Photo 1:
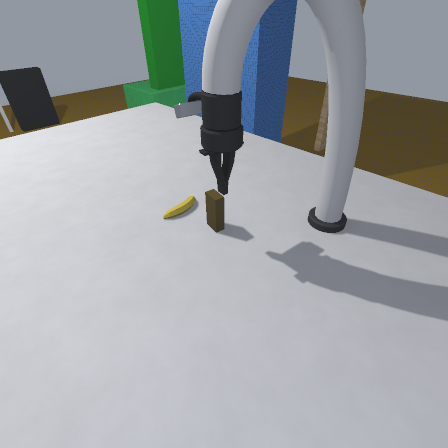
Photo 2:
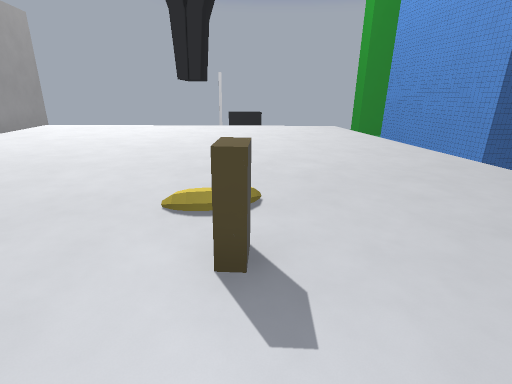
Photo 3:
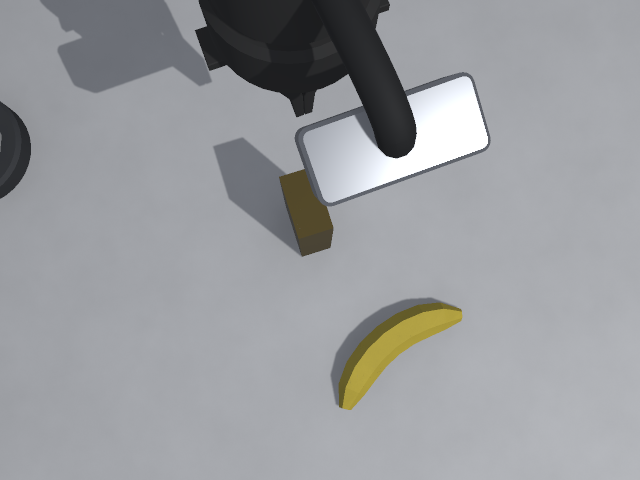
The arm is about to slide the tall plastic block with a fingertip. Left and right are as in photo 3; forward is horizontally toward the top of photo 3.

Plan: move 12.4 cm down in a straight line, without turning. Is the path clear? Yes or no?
Yes
